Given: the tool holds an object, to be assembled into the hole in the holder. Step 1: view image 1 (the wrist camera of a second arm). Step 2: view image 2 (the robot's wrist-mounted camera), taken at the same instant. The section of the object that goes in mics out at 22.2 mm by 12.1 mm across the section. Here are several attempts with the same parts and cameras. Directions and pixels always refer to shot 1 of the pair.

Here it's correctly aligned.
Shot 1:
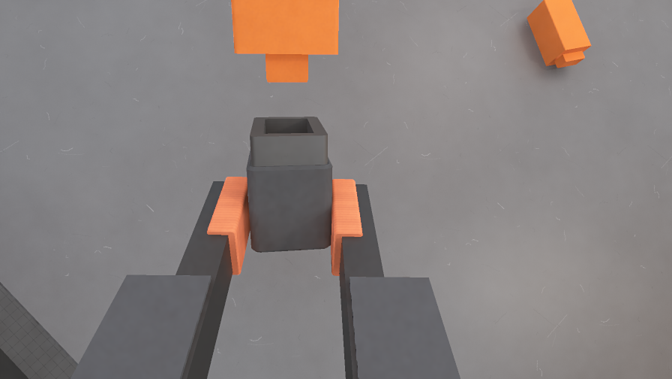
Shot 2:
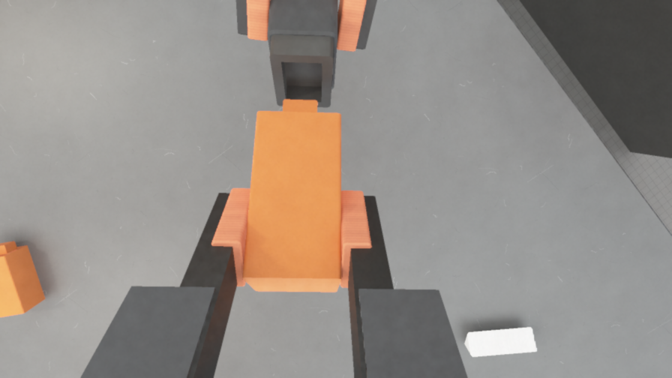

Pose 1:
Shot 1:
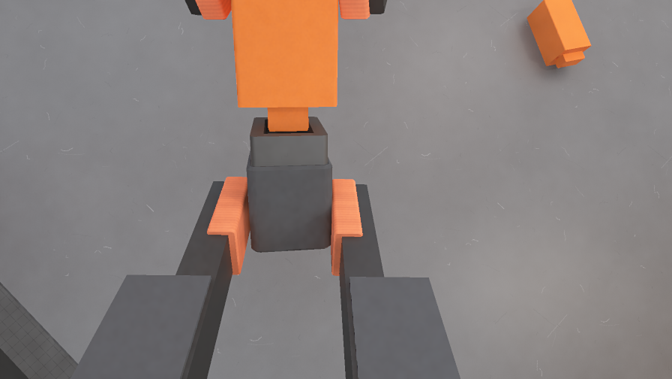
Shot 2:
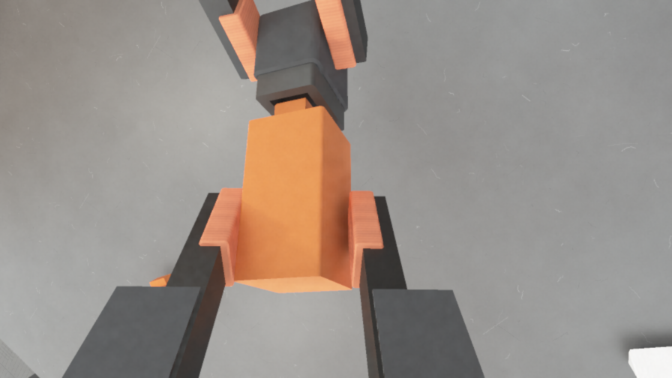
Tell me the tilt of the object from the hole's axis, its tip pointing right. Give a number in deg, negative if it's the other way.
0
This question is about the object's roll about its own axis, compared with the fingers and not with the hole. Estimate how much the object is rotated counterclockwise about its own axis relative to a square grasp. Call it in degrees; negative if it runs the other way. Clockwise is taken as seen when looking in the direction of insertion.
23
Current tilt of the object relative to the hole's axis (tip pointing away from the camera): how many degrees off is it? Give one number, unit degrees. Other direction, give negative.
0
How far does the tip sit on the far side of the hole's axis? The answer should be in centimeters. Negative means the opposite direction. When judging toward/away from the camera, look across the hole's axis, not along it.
0.04
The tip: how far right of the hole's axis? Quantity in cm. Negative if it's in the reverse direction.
0.00
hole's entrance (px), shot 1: (287, 125)
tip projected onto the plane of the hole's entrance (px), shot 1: (287, 125)
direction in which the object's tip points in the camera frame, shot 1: [-0.01, 0.94, 0.33]

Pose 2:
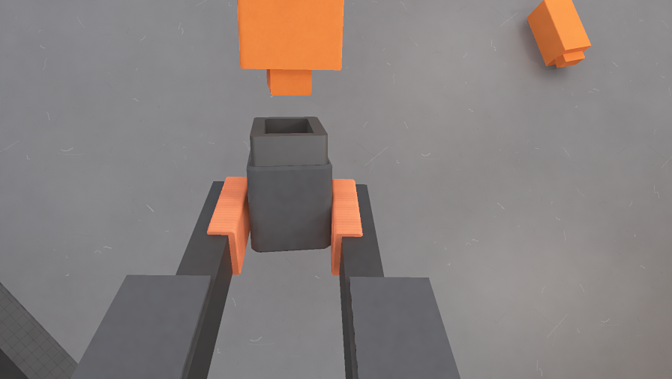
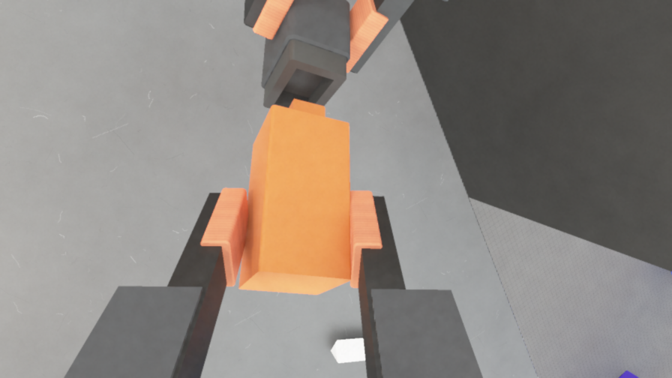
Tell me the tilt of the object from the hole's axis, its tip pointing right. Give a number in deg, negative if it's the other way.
-1
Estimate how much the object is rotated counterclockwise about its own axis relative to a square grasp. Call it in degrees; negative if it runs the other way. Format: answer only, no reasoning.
-20
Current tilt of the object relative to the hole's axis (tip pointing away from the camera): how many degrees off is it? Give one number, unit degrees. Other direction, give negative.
2
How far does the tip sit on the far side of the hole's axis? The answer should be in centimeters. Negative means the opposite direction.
0.10
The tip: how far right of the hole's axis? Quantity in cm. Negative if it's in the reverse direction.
0.03
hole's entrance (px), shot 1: (287, 125)
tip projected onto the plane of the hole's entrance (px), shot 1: (288, 124)
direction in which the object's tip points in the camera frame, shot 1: [-0.03, 0.93, 0.36]
